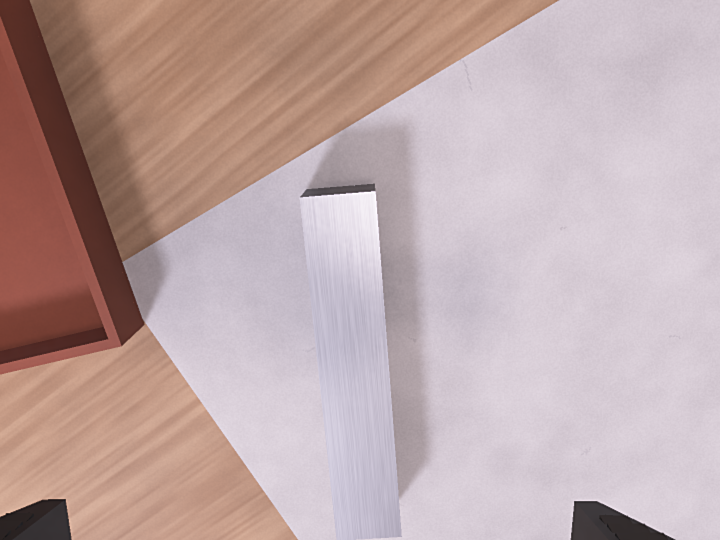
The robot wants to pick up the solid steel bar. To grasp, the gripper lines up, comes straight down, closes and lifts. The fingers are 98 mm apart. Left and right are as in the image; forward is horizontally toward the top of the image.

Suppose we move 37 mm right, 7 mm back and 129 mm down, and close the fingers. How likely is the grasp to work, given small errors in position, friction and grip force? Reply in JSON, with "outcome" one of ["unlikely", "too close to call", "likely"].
{"outcome": "too close to call"}

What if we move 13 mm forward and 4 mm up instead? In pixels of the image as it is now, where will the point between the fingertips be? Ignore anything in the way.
[316, 494]
